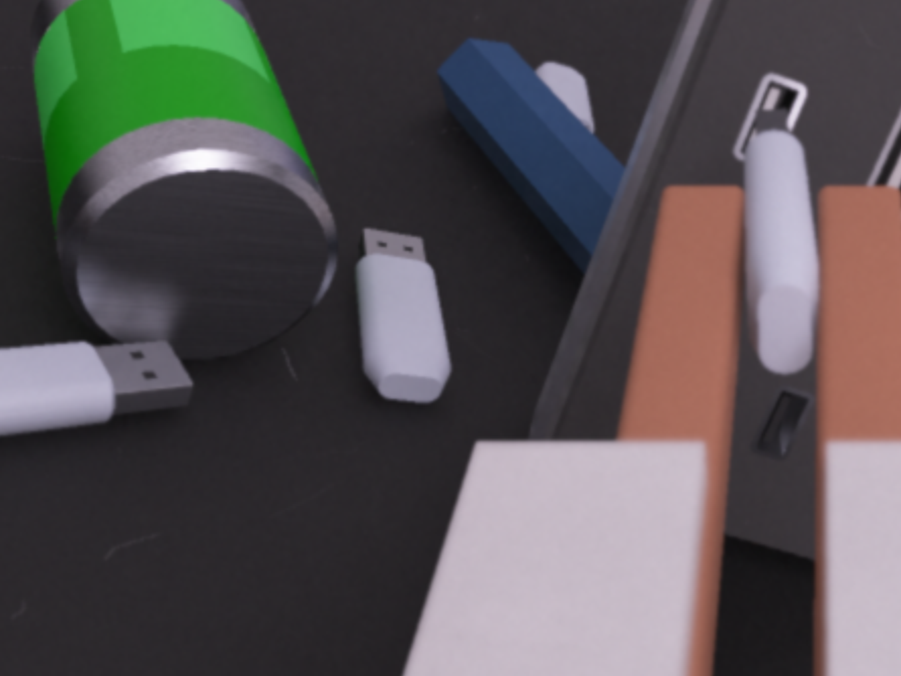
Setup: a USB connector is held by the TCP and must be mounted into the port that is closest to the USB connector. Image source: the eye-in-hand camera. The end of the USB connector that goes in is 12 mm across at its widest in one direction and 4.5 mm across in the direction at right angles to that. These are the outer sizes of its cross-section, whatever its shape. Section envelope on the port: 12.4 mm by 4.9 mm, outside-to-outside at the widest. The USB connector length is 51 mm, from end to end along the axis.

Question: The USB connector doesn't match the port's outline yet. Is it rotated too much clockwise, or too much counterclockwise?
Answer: It's rotated too much counterclockwise.
